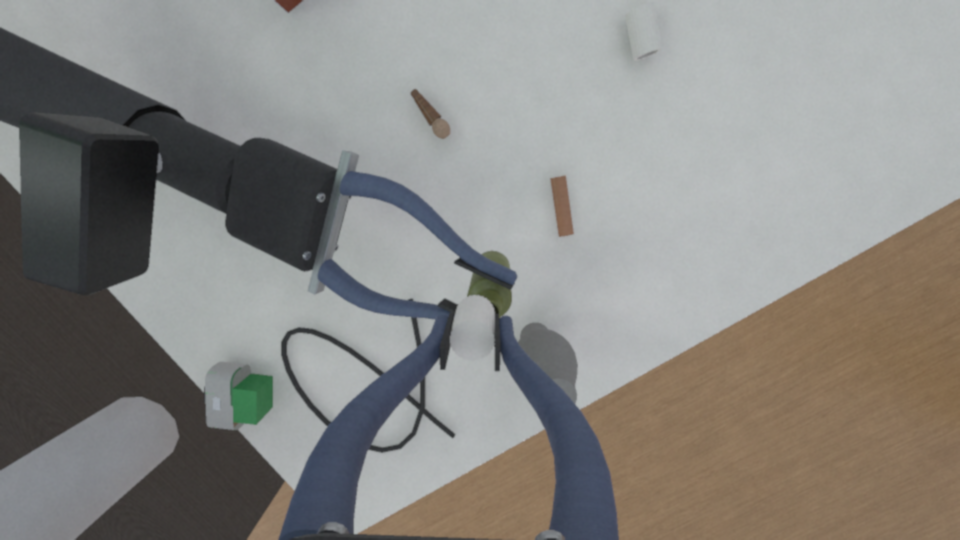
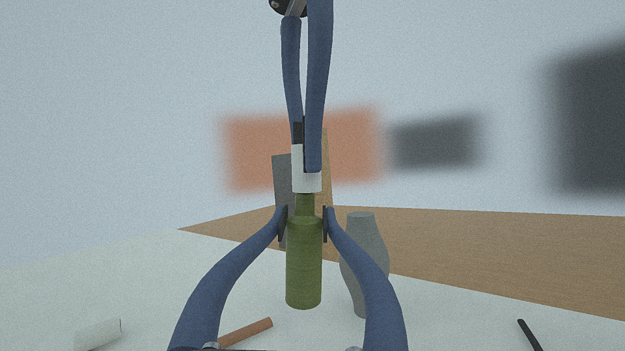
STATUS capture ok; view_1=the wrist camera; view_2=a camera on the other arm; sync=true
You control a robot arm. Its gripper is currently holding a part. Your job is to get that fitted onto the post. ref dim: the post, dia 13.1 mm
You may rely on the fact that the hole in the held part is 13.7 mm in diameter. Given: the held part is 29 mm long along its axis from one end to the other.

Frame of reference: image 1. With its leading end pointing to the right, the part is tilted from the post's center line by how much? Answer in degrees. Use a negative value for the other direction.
-1
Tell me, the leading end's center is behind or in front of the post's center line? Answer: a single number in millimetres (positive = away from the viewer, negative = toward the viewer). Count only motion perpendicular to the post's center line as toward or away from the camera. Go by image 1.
-0.1
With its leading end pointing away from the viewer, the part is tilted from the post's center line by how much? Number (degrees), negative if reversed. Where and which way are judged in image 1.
2
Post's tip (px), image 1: (488, 312)
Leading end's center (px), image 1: (475, 313)
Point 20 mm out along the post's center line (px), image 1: (486, 332)
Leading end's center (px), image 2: (307, 191)
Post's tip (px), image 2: (305, 193)
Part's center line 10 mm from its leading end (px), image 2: (306, 175)
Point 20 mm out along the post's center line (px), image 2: (305, 162)
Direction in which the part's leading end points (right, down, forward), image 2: [0.03, 1.00, 0.05]
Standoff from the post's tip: 2.1 mm
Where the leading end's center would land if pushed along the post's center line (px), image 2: (307, 194)
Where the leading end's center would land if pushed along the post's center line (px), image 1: (475, 311)
